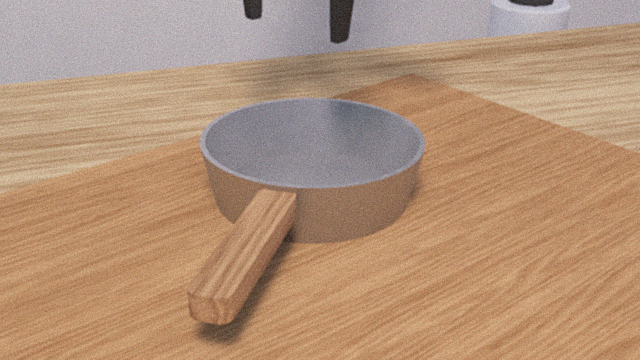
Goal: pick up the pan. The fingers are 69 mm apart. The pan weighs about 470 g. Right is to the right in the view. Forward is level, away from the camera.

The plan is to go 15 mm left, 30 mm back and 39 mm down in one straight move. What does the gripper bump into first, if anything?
Nothing
